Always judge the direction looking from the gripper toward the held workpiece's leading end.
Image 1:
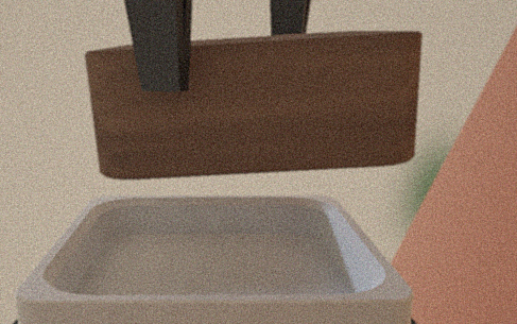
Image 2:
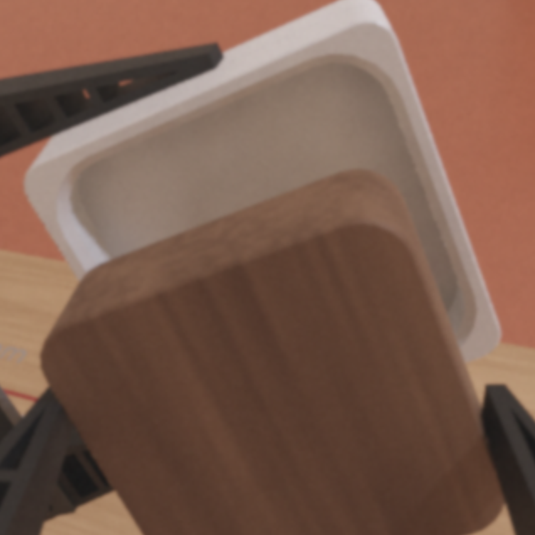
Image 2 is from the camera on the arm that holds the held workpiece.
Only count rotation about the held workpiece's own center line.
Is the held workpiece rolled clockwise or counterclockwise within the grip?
counterclockwise

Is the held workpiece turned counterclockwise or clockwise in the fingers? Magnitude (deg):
counterclockwise, 23°
